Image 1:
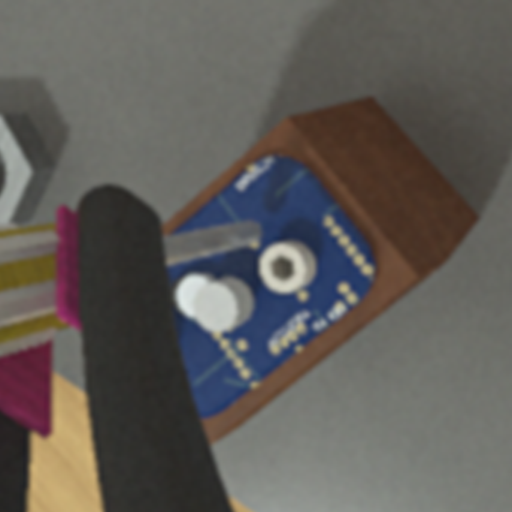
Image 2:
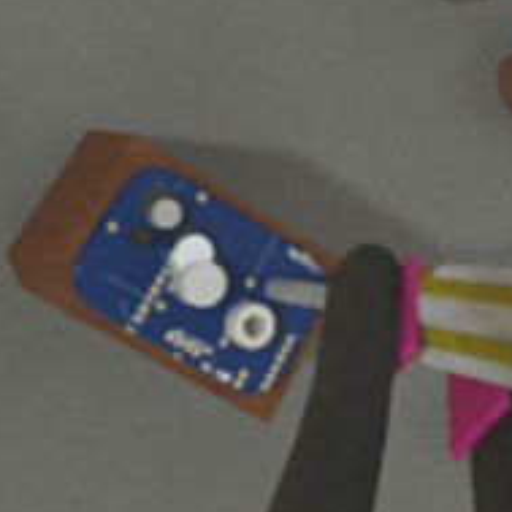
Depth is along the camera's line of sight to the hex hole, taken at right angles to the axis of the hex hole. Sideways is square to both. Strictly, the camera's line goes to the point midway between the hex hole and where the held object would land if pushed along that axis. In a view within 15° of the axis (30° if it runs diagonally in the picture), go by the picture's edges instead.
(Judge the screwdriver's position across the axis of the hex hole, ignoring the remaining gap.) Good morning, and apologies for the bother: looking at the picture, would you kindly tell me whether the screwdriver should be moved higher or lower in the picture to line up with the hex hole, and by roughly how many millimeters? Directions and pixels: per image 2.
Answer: Lower, by 6.6 mm

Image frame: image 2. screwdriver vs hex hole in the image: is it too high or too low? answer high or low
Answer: high

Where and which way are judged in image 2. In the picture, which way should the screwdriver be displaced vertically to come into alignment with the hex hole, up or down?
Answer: Down

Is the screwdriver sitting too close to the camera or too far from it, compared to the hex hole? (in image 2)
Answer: Too far

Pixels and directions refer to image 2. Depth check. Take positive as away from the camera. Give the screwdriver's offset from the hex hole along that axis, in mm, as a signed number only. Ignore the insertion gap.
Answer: +1.5

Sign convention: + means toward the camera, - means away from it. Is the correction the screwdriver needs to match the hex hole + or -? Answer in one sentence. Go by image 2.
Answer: The correction is +.
